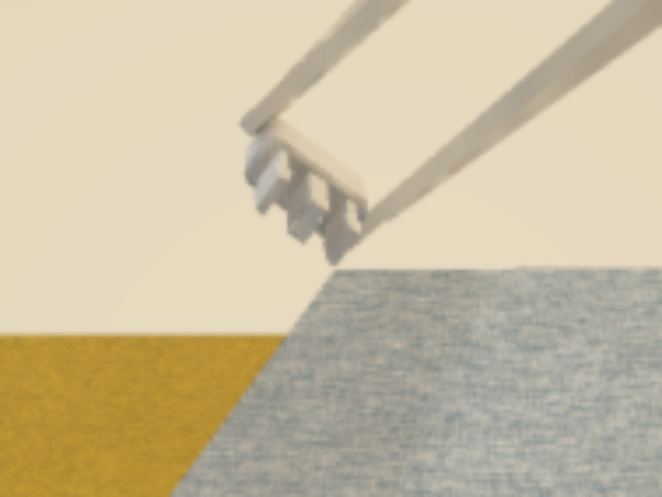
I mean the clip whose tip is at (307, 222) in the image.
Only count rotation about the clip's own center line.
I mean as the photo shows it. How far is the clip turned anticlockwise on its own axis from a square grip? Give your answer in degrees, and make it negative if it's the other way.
+12

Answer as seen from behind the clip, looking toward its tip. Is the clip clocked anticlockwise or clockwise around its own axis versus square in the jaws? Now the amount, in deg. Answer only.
clockwise, 12°
